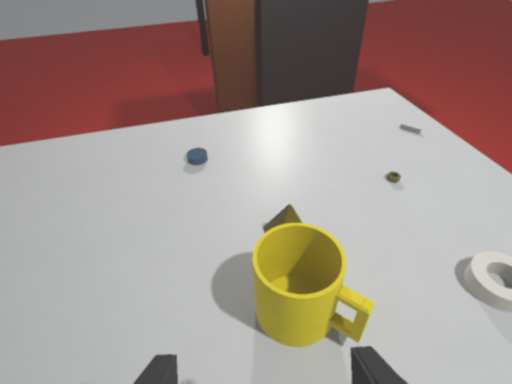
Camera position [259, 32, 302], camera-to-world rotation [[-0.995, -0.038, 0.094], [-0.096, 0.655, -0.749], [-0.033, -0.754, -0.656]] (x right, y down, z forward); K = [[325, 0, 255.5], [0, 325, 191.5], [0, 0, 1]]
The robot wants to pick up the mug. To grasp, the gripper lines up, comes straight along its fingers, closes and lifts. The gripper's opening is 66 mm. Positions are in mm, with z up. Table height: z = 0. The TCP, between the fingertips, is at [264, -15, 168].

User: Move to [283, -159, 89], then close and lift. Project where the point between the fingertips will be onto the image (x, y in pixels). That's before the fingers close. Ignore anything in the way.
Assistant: [257, 231]

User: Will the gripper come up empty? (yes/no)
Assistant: yes
